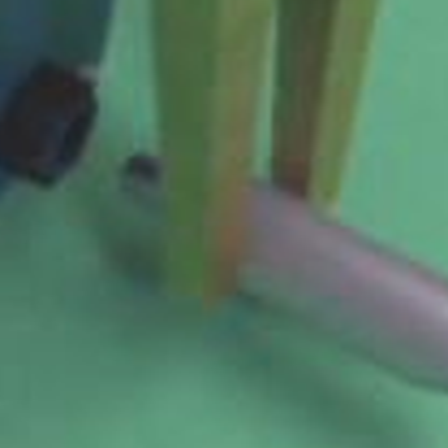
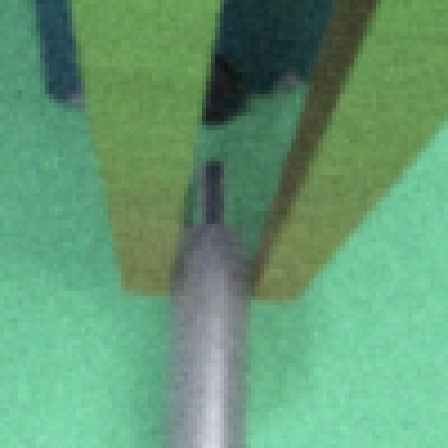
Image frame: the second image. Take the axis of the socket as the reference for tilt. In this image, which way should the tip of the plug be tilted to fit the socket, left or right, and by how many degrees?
Left, 8 degrees

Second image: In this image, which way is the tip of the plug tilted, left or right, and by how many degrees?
Right, 8 degrees

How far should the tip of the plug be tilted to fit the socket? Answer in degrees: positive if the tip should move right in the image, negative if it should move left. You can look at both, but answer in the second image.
-8°

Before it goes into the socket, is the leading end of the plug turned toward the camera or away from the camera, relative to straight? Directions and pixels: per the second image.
away

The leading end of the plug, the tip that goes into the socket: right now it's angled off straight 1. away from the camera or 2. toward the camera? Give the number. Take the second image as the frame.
1

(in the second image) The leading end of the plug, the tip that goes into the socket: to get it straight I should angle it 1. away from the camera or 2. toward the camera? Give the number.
2
